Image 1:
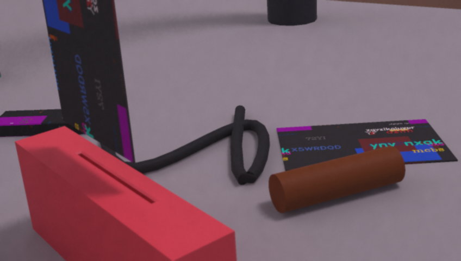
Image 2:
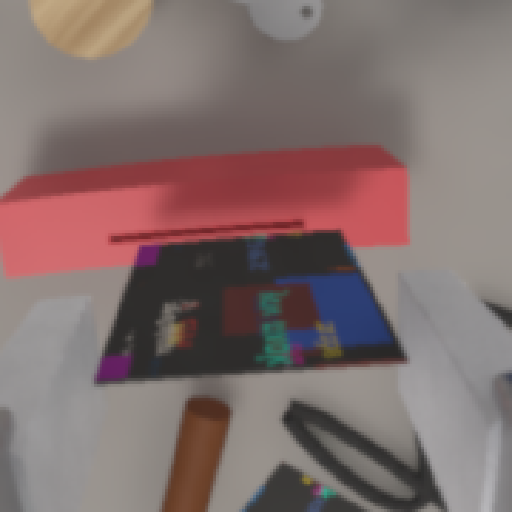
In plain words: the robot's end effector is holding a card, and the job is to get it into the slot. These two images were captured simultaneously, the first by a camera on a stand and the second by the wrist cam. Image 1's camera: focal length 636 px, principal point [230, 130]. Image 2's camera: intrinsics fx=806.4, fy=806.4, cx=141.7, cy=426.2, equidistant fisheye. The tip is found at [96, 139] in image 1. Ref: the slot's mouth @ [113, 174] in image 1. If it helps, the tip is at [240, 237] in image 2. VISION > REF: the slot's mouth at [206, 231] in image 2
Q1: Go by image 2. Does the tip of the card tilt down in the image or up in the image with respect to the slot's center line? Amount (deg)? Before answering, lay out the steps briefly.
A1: Tip at [240, 237]
50 mm back along its center line: [245, 300]
If it were straight, that would be at [245, 300]
The difference has a component of 0.0 px down in the image
At about 4.5 px/mm, that's 0.0 / 4.5 = 0.0 mm
Its rear end leans asin(0.0 / 50) = 0° that way
Answer: 0°

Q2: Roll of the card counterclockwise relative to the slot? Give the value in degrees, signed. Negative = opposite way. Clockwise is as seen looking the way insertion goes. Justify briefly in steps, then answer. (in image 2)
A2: Across its tip, its midline runs from [145, 245] to [335, 231]
Matched to the slot, that would run from [145, 245] to [335, 231]
So it's rolled about 0°
Answer: 0

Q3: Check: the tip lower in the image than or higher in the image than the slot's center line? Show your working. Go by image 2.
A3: Tip at [240, 237], slot at [206, 231]
Gap along the axis ≈ 11.0 mm
Pushed straight in, it lands at [239, 227]
Its miss has a component of 4.9 px up in the image
Scale that way ≈ 3.43 px/mm
Offset = 4.9 / 3.43 = 1.4 mm
Answer: higher
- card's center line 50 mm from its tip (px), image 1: [75, 3]
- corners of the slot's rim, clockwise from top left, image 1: [78, 153], [81, 152], [154, 199], [150, 201]
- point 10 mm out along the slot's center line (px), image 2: [206, 240]
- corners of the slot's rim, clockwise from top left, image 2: [112, 237], [301, 221], [301, 226], [113, 242]
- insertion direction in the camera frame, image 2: [0.09, -0.48, 0.87]
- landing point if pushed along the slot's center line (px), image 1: [100, 166]
